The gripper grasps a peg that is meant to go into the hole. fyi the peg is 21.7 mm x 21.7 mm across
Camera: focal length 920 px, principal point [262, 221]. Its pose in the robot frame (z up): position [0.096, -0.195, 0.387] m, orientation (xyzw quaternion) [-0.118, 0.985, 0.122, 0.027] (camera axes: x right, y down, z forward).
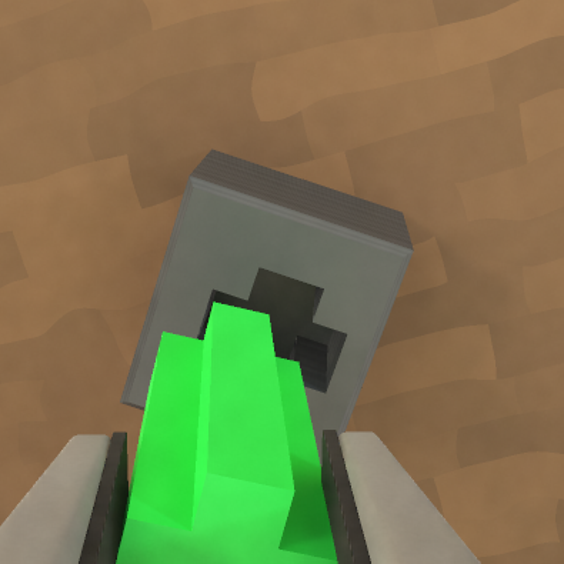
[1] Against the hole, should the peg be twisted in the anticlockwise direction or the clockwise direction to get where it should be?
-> clockwise
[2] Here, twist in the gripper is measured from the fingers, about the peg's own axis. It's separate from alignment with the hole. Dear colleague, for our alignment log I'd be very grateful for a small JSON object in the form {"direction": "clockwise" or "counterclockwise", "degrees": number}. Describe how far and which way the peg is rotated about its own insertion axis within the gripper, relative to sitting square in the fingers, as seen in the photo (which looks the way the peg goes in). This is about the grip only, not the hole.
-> {"direction": "clockwise", "degrees": 14}
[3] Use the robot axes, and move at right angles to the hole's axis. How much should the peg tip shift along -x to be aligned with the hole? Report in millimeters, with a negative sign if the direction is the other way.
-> 6
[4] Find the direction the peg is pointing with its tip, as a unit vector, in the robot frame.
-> [0.12, 0.04, -0.99]
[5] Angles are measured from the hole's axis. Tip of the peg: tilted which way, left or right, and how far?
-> 7° to the left
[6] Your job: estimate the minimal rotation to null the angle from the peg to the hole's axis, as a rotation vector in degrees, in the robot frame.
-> [-2, 7, 0]
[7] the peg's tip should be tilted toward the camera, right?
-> yes
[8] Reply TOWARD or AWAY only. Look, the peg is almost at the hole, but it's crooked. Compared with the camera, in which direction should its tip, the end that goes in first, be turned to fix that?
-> TOWARD
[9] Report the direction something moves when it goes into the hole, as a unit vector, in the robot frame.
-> [0.00, 0.00, -1.00]
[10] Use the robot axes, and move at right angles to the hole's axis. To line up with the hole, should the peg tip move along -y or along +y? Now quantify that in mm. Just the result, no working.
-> 0 mm
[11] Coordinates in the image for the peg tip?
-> [224, 372]
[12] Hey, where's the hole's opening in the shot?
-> [269, 341]
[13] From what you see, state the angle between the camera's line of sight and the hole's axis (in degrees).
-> 21°
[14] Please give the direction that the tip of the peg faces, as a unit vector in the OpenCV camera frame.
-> [-0.04, -0.22, 0.97]
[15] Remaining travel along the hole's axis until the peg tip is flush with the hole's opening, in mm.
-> 19 mm
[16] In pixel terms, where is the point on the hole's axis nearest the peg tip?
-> [260, 384]
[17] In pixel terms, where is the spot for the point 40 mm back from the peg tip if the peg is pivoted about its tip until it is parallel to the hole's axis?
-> [181, 510]
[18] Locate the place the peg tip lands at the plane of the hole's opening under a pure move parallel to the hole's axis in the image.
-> [237, 331]
